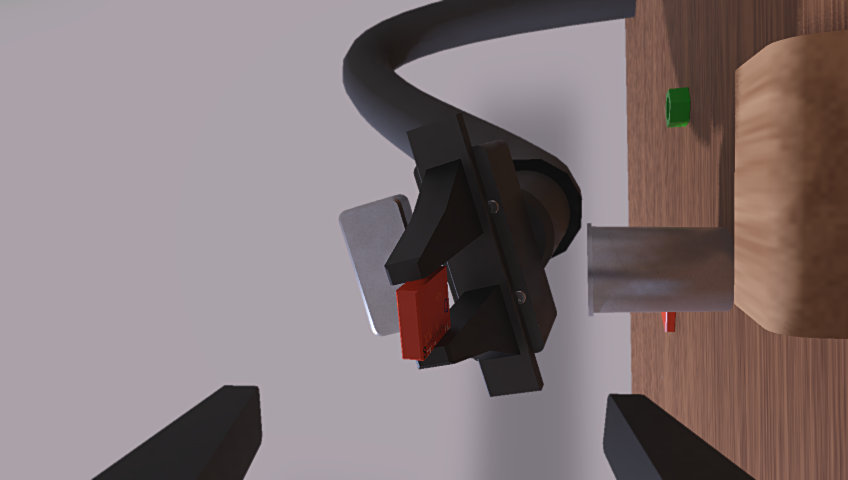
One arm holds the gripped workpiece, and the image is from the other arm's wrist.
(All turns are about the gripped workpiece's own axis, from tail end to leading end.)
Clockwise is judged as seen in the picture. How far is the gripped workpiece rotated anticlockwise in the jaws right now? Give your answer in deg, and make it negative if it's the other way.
-13.9
